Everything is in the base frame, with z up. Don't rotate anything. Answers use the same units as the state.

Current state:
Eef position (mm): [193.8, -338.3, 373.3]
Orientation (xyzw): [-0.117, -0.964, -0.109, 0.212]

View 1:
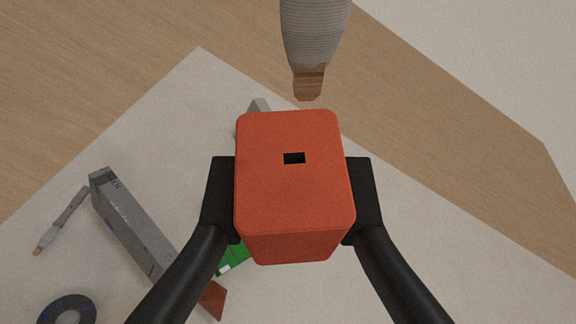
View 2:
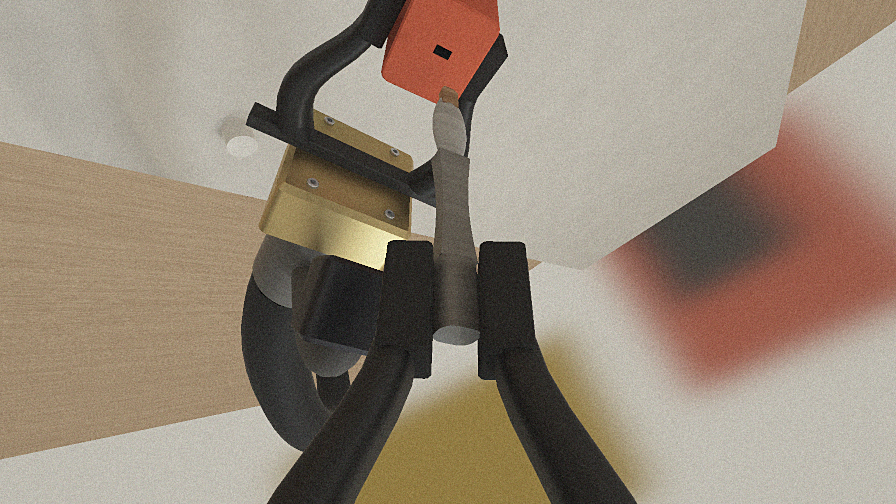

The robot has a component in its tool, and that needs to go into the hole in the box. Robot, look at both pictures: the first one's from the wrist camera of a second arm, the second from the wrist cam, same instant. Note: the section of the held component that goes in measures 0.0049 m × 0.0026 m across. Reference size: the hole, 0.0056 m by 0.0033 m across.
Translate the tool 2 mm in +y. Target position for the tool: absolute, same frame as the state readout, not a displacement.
[193.8, -336.3, 373.3]
